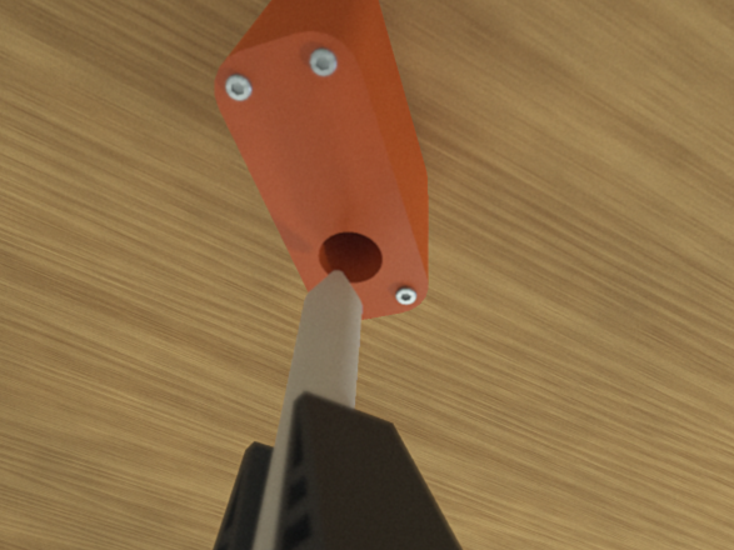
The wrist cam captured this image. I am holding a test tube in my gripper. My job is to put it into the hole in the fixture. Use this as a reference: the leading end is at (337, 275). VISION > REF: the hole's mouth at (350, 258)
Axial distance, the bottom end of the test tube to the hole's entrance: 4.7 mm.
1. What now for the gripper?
Swing the test tube's tail end 3° away from the viewer, pivoting on its leading end. Move the test tube 2 mm to the right and 2 mm toward the viewer. Then push it straight in.
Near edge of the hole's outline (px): (355, 232)
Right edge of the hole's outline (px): (382, 263)
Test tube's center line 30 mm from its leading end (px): (322, 382)
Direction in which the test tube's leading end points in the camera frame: [0.04, -0.59, 0.81]
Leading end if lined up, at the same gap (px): (348, 272)
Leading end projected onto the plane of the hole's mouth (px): (339, 262)
